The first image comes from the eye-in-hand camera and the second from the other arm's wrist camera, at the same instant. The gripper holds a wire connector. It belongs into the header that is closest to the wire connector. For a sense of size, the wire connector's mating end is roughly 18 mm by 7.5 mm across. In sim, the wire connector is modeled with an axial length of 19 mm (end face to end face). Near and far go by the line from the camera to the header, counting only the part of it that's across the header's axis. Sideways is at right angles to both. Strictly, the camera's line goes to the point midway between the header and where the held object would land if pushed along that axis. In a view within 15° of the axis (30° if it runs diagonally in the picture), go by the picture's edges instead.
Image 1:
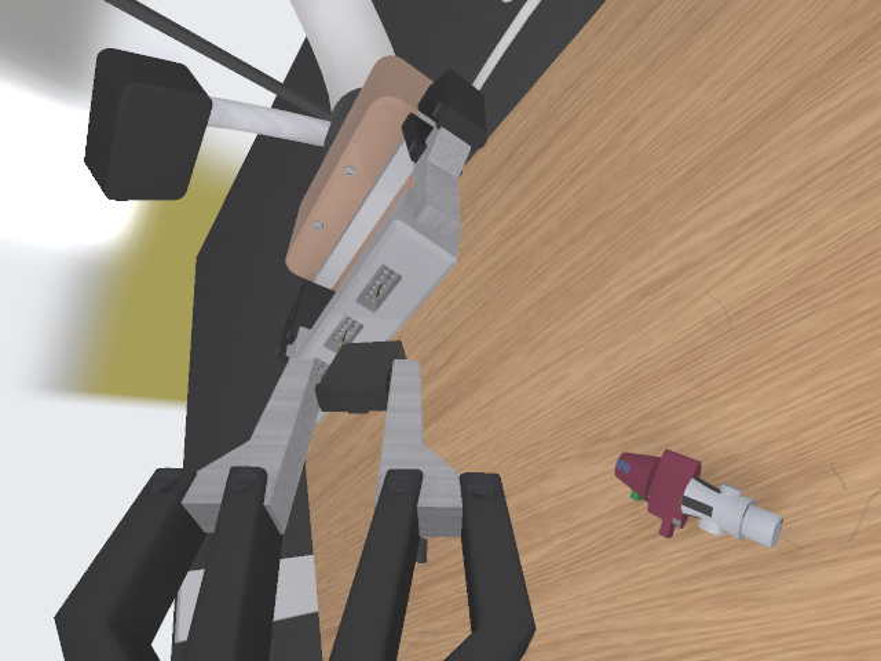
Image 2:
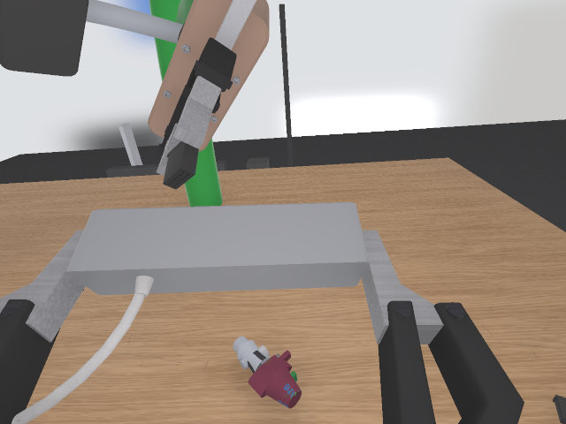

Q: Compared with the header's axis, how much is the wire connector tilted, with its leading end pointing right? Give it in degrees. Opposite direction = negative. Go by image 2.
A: +3
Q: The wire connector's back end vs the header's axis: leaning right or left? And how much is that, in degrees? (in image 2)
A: left, 3°
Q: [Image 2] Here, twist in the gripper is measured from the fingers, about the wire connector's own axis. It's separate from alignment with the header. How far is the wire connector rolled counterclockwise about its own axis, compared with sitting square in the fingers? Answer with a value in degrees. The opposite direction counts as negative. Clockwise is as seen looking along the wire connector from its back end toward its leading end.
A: +11
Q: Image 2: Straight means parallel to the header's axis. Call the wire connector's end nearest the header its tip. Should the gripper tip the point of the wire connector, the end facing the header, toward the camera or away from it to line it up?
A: Toward the camera
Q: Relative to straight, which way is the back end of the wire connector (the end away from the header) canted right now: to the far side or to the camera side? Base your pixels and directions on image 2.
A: Camera side
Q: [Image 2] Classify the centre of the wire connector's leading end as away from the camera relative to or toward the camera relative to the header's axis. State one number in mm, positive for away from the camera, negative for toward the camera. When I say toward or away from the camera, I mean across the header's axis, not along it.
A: +4
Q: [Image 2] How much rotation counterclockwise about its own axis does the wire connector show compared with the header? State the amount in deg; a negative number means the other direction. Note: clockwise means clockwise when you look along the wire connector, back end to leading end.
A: -43
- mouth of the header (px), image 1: (378, 289)
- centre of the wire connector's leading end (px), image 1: (374, 352)
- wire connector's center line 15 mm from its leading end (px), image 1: (357, 387)
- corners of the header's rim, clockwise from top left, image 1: (382, 263), (403, 276), (374, 313), (354, 301)
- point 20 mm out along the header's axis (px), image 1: (364, 328)
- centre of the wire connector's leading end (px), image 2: (178, 179)
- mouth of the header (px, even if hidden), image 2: (161, 216)
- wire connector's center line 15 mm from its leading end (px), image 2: (182, 155)
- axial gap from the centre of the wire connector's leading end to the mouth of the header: 25 mm
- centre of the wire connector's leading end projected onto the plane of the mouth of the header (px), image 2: (168, 224)
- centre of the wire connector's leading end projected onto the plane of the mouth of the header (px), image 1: (390, 300)
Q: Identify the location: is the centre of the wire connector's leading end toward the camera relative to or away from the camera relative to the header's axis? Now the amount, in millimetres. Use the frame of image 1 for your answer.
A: away, 3 mm
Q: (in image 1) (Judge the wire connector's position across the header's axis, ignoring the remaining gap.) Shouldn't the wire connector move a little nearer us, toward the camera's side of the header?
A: Yes
